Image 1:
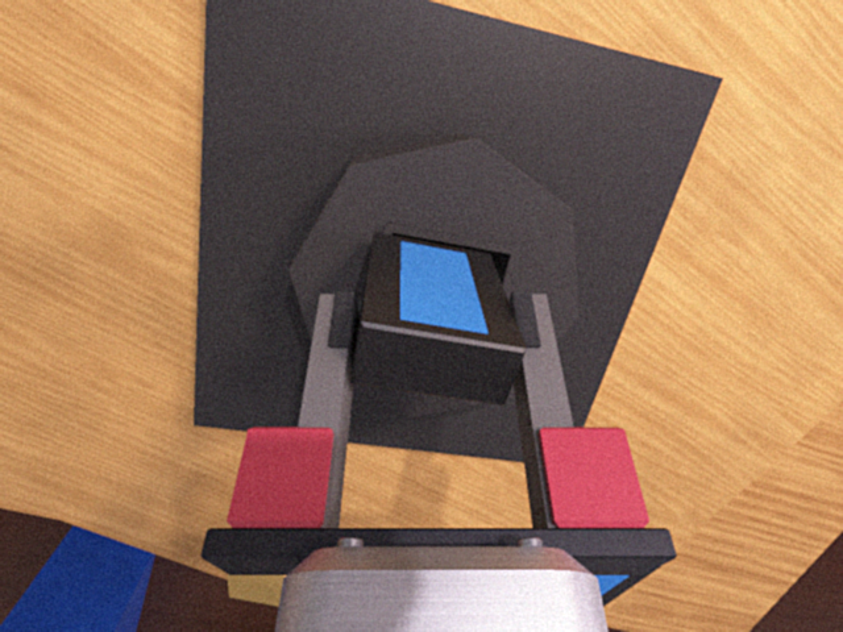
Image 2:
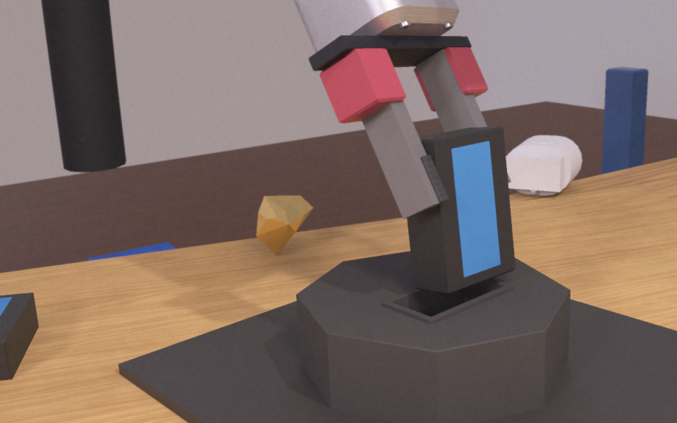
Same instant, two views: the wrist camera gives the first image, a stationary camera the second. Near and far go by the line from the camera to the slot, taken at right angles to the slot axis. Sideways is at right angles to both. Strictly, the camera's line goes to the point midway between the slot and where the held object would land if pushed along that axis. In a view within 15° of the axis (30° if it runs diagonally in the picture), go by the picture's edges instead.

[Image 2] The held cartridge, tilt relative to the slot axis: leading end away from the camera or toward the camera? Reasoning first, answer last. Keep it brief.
If it were straight, the held cartridge would be seen about 69° from end-on
It's seen about 76° from end-on
Its rear end leans 76 - 69 = 7° away from the camera, so its leading end points toward the camera
=> Toward

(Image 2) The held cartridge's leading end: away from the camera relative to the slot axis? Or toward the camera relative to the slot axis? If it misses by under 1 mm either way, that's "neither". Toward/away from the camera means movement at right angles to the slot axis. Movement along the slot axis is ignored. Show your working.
Image 2: leading end at (466, 279), slot at (448, 293)
Image 1: leading end at (426, 266), slot at (446, 272)
Let g be the gap along the axis, d the offset away from image 2's camera, and s the offset to the right in image 2
s ≈ 7.3 mm
In image 2 it looks 5.9 mm out along the axis: 0.93 g + 0.37 d = 5.9
In image 1 it looks -5.7 mm across the axis (right is positive): -0.99 d - 0.11 s = -5.7
Solving: g = 4.4 mm, d = 4.9 mm
=> Away

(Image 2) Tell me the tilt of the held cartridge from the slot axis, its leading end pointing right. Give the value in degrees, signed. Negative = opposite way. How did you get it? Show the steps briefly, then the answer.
Leading end at (466, 279)
50 mm back along its center line: (454, 164)
If it were straight, that would be at (465, 165)
The difference has a component of 10.7 px left
At about 2.44 px/mm, that's 10.7 / 2.44 = 4.4 mm
Its rear end leans asin(4.4 / 50) = 5° that way, so its leading end points right
=> 5

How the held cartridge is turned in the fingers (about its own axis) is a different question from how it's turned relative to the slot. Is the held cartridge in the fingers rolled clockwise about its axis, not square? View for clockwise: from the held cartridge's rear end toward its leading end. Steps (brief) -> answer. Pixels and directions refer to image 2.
Across its leading end, its midline runs from (450, 277) to (482, 282)
Square in the fingers, that would run from (448, 278) to (484, 281)
So it's rolled about 12° clockwise
=> Yes

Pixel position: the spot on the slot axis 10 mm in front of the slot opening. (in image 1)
(449, 280)

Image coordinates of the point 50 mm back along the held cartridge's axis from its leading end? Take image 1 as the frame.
(434, 340)

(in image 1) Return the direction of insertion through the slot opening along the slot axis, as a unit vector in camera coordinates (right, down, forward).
[-0.09, -0.40, 0.91]

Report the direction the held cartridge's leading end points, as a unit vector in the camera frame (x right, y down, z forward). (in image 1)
[-0.03, -0.52, 0.86]

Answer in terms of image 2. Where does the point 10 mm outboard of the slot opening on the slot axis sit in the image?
(448, 271)

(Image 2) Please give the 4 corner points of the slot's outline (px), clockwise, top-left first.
(390, 302), (464, 273), (504, 285), (431, 316)

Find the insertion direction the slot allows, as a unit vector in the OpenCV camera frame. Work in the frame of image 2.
[0.05, 0.96, 0.27]

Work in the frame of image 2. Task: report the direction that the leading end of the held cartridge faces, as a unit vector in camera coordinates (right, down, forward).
[0.12, 0.98, 0.15]

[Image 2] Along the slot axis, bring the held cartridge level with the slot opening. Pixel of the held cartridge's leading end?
(466, 289)

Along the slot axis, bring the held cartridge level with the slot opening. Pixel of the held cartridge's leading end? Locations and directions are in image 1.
(425, 262)

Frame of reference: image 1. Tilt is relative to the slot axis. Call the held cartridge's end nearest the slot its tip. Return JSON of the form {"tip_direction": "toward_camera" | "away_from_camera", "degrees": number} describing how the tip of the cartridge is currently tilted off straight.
{"tip_direction": "toward_camera", "degrees": 6}

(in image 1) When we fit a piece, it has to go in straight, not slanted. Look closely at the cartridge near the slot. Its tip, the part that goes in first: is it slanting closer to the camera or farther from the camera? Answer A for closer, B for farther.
A

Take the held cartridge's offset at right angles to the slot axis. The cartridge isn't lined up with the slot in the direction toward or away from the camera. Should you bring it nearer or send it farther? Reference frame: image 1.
Farther
